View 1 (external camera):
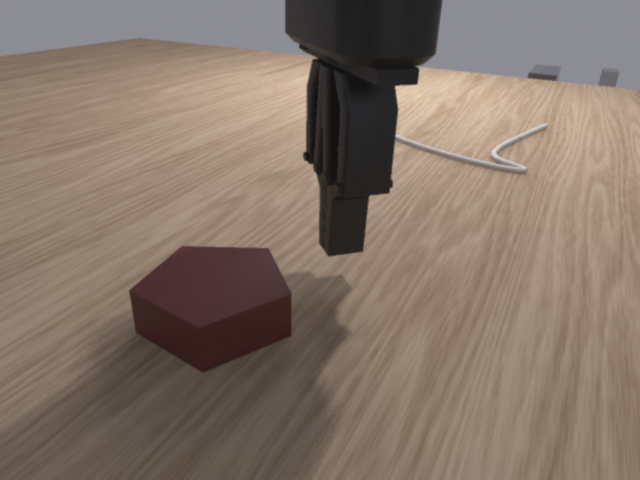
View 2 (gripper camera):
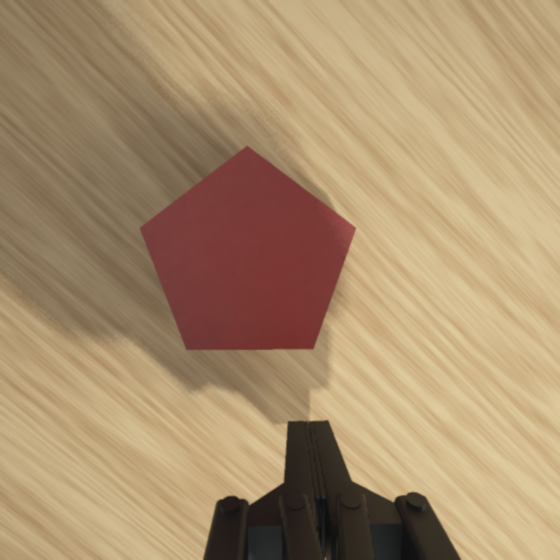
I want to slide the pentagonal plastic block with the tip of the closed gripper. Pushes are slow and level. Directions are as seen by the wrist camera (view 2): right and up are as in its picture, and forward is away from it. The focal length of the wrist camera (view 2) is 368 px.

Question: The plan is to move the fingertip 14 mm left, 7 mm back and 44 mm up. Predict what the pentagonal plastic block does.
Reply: It slides along with almost no turn.
